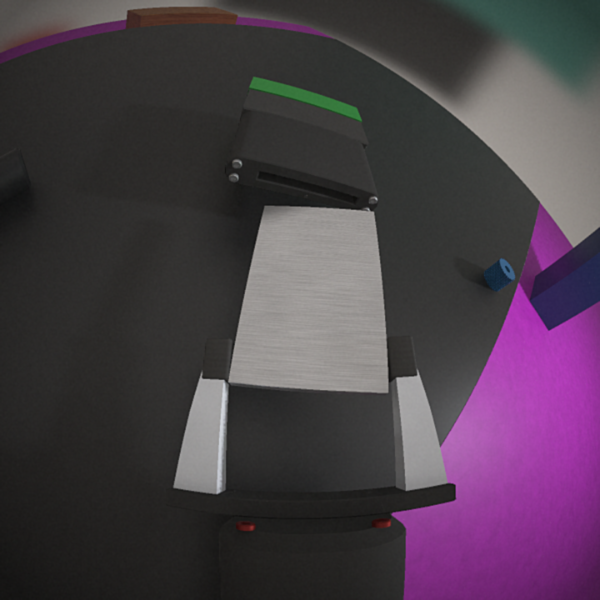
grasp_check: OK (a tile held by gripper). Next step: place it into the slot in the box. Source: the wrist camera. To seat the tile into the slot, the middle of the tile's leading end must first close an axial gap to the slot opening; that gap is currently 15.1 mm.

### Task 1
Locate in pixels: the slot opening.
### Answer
(309, 188)
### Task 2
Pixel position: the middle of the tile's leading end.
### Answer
(319, 210)
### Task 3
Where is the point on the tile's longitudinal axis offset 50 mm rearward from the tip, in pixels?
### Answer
(314, 296)
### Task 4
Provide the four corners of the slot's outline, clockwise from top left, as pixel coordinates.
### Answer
(259, 171), (358, 198), (354, 204), (257, 179)
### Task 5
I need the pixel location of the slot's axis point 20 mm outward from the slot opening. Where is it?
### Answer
(310, 214)
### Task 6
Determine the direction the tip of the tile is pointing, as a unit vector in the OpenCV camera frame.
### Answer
[0.08, -0.85, 0.52]
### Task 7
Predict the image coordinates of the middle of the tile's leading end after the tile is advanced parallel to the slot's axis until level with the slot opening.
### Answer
(317, 191)
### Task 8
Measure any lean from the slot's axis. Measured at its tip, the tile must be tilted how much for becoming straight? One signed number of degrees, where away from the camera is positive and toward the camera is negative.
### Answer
-3°
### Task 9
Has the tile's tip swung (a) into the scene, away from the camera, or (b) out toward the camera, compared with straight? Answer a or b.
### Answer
a
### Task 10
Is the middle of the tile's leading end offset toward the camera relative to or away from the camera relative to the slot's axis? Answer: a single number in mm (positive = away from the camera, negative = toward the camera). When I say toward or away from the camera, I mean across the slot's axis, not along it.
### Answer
2.5
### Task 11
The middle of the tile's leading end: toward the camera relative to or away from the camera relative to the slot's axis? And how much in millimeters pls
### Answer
Away, 2.5 mm
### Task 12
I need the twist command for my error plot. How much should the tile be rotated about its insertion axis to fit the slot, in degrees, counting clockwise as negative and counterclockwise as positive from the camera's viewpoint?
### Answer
-20°
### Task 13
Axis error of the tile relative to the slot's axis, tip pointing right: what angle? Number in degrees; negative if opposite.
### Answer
5
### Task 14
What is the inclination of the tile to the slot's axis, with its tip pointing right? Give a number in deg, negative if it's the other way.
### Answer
5
